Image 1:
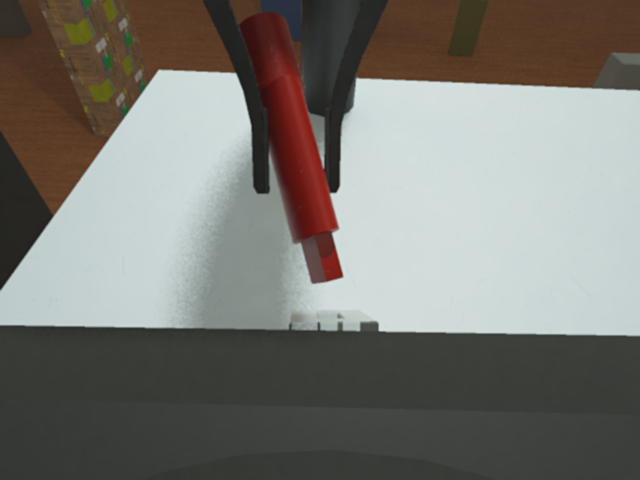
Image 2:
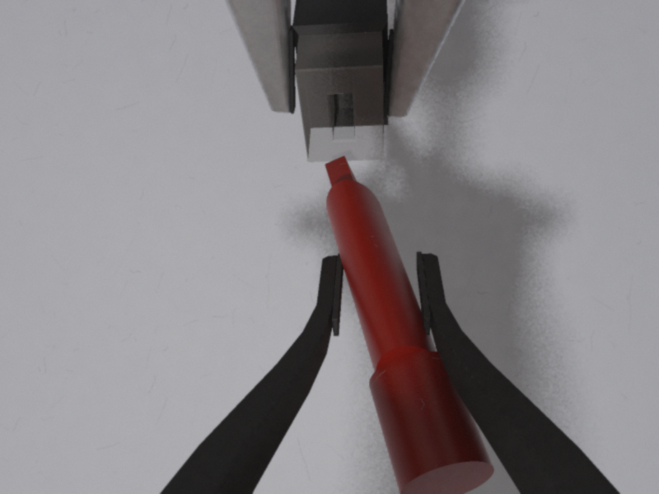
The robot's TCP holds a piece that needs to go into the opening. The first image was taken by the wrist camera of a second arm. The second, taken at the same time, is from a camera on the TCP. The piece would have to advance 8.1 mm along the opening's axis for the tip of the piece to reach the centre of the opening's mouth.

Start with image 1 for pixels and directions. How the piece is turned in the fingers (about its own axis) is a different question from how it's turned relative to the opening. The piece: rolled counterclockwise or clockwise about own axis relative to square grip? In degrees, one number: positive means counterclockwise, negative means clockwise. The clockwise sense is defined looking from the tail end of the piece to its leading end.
16
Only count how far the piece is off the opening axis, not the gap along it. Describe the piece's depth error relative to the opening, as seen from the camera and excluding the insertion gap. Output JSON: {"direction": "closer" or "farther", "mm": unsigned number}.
{"direction": "farther", "mm": 11.0}
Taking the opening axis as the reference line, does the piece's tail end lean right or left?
Left
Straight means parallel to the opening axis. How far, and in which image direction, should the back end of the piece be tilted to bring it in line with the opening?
14° to the right
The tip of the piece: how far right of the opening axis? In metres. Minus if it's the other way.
-0.0005
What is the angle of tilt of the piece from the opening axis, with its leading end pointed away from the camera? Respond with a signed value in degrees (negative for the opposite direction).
1
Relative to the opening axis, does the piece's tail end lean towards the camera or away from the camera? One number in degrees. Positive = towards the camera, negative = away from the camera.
1
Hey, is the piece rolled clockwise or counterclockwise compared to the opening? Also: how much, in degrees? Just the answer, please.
Counterclockwise, 16 deg
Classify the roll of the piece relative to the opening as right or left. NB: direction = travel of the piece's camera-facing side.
Right
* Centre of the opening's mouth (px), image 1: x=329, y=315
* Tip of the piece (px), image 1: x=327, y=281
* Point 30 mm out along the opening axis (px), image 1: x=327, y=195
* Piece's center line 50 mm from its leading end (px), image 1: x=282, y=110
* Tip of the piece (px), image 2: x=343, y=176
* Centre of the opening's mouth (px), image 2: x=342, y=118
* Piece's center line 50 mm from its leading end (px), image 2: x=403, y=354
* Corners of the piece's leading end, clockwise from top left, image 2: x=325, y=163, x=344, y=155, x=360, y=189, x=342, y=197
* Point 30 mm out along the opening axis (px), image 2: x=339, y=213
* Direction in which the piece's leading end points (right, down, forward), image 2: [-0.21, -0.74, 0.64]
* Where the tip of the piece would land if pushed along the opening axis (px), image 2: x=344, y=154
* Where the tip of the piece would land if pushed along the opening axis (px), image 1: x=327, y=310
